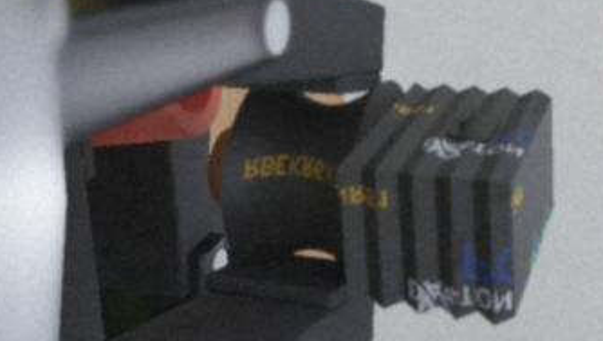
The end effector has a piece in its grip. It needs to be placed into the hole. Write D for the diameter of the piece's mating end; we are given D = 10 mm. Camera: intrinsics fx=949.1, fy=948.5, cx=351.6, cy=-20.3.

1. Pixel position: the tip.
(226, 166)
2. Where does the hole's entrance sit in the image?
(193, 72)
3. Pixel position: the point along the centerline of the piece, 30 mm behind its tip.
(467, 190)
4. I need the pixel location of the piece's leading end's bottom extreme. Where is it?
(224, 205)
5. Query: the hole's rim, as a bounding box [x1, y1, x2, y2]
[171, 31, 213, 113]
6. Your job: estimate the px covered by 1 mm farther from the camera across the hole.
4.1
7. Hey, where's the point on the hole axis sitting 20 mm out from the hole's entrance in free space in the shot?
(342, 55)
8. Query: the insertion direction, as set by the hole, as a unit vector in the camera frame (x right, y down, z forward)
[-0.93, 0.13, 0.34]
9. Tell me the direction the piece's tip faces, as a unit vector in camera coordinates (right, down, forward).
[-0.94, -0.02, 0.35]
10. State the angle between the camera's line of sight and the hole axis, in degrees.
60°
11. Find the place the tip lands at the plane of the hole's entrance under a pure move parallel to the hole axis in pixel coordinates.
(202, 168)
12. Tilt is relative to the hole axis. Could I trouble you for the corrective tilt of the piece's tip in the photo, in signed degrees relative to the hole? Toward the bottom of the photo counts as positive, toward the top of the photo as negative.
+9°
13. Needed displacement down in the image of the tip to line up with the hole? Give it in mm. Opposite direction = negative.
-11.8
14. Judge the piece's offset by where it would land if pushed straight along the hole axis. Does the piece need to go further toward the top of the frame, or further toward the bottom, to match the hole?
Further toward the top
